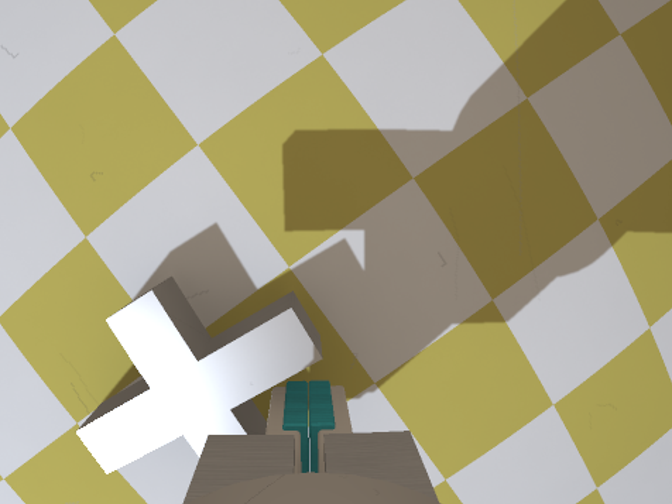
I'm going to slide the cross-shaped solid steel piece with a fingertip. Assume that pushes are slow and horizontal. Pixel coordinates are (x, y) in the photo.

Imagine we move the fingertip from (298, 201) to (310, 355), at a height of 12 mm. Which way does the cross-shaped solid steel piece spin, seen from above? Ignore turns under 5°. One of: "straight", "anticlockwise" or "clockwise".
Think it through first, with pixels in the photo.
In the photo, it goes mostly down.
The center of mass is at (197, 384).
The push's line passes right of the center of mass.
Pushing down, right of the center of mass, turns it clockwise.
Answer: clockwise
